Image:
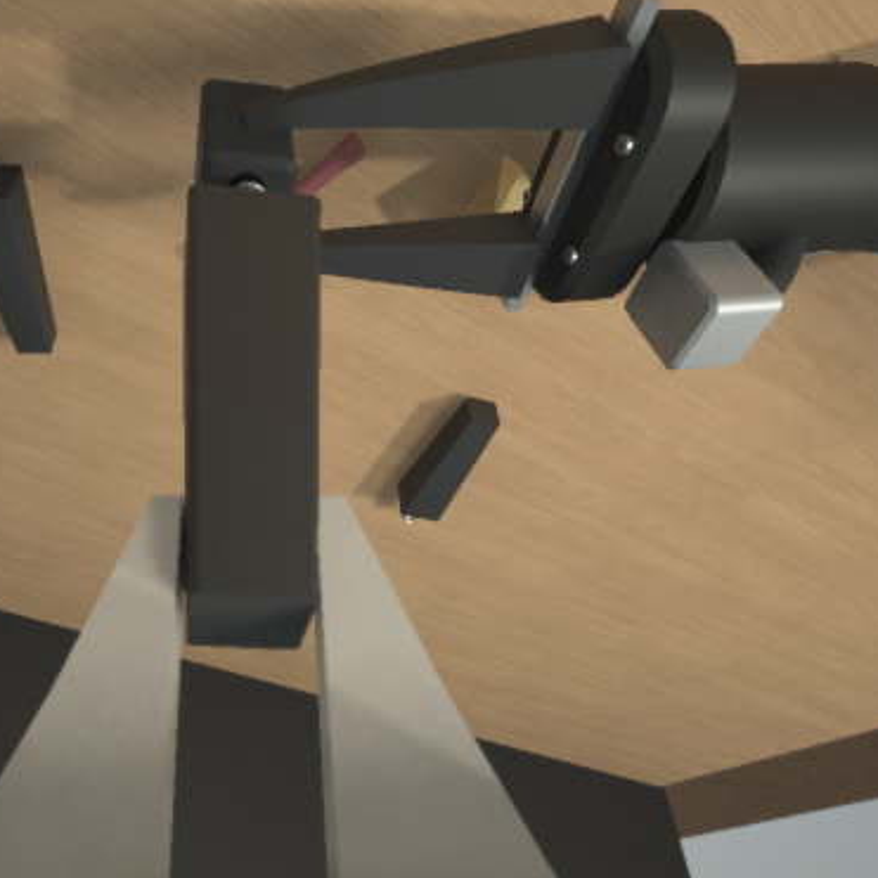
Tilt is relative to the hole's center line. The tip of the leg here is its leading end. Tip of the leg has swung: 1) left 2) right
2

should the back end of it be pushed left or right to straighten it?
right

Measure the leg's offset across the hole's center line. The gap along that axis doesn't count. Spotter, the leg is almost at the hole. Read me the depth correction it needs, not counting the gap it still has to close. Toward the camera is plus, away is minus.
-1.6 mm

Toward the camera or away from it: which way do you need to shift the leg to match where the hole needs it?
Away

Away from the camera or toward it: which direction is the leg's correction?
Away from the camera.

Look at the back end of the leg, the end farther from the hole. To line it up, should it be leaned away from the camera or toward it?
Toward it
